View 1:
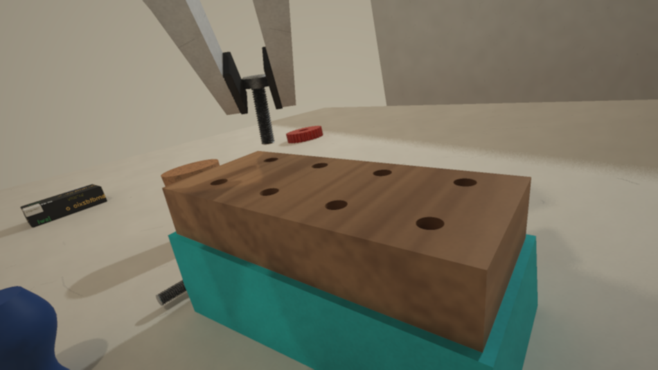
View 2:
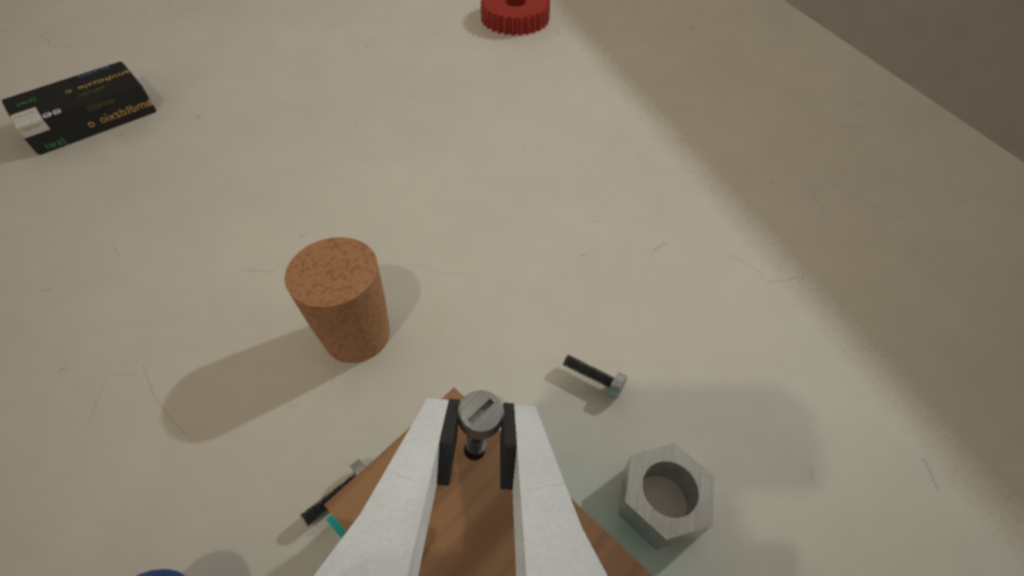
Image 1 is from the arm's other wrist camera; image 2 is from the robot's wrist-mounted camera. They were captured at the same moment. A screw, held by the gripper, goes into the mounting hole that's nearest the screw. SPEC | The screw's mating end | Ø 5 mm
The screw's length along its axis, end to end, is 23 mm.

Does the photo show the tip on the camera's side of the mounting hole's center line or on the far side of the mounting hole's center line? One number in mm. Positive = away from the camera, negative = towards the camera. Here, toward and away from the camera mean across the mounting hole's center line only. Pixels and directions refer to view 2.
-1
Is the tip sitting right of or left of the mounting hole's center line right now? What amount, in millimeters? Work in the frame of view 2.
0 mm
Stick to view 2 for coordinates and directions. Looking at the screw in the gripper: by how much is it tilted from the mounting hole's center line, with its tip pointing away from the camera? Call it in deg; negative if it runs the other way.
0.9
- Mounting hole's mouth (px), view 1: [270, 159]
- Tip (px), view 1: [268, 142]
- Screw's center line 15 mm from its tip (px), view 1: [260, 100]
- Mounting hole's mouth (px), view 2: [474, 449]
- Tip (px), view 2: [476, 444]
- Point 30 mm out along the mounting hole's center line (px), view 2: [478, 404]
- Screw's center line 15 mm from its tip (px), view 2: [479, 423]
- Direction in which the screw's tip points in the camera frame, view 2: [-0.10, 0.54, 0.83]
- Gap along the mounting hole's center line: 7 mm
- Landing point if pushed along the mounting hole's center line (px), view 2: [475, 452]
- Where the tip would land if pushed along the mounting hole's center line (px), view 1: [271, 160]
